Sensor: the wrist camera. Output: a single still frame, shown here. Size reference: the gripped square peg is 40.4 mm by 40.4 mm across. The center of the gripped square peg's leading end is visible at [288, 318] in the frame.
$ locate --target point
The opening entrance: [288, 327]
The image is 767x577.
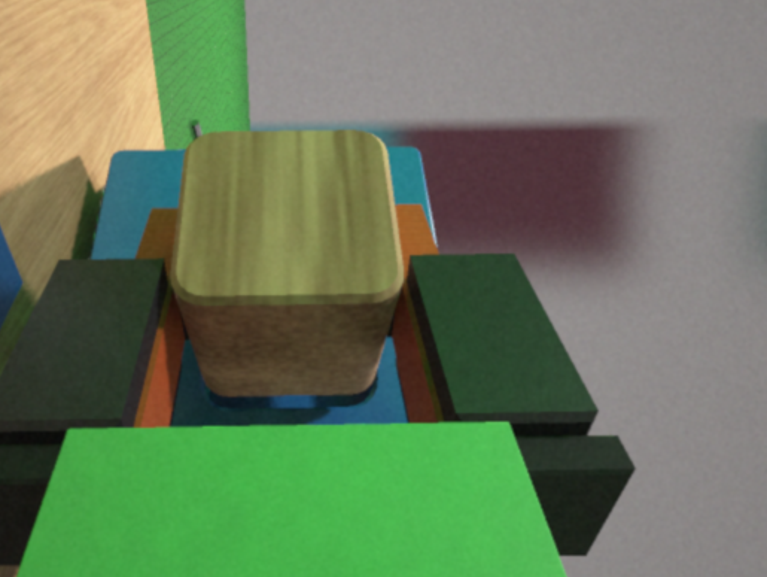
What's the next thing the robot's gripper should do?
It's lined up and straight, so slide it straight in.
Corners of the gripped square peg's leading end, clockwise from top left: [215, 255], [359, 253], [371, 390], [206, 393]
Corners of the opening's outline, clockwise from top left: [212, 261], [362, 259], [376, 404], [202, 407]
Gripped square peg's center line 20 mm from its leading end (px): [287, 276]
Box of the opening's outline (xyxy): [202, 259, 376, 407]
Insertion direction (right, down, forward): [0.00, 0.55, 0.84]
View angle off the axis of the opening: 27°
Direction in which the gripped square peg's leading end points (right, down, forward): [0.00, 0.55, 0.84]
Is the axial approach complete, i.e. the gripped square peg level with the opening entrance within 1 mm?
No
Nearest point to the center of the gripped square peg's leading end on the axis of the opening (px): [288, 318]
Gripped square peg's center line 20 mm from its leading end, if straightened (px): [287, 276]
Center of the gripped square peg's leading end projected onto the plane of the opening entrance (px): [288, 327]
